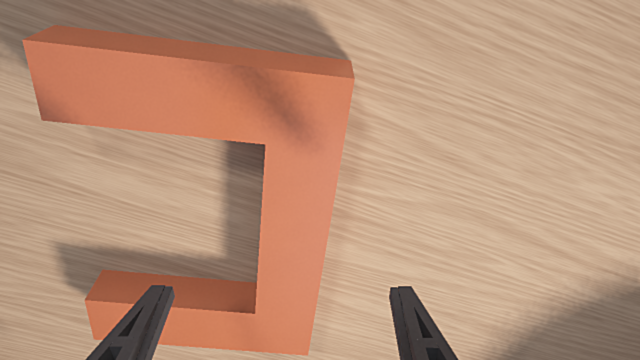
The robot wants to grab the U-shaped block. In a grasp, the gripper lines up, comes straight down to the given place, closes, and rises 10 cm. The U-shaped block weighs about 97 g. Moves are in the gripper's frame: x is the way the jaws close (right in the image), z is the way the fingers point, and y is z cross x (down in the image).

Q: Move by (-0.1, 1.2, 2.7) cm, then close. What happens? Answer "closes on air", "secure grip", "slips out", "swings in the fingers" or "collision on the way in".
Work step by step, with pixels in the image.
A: Open fingertips: (198, 257) and (372, 258)
Their height above the table: 2.3 cm
Way in: clear.
Between the pads: nothing. They close 0.5 cm short of it.
Answer: closes on air
